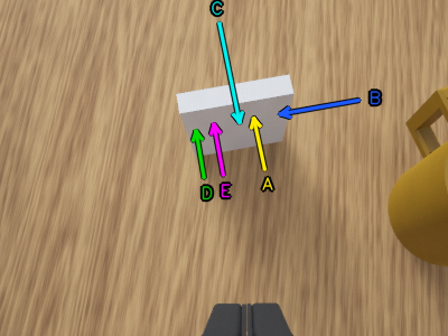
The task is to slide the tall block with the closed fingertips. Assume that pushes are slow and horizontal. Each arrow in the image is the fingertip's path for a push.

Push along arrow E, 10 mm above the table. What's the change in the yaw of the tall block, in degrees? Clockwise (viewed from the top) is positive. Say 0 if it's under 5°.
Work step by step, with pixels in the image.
The push goes from (223, 175) to (213, 124).
In the image, it goes mostly up.
The center of mass is at (236, 120). Projected to the push's height, it's at (237, 136).
The push's line passes left of the center of mass.
Pushing up, left of the center of mass, turns it clockwise.
Answer: 39
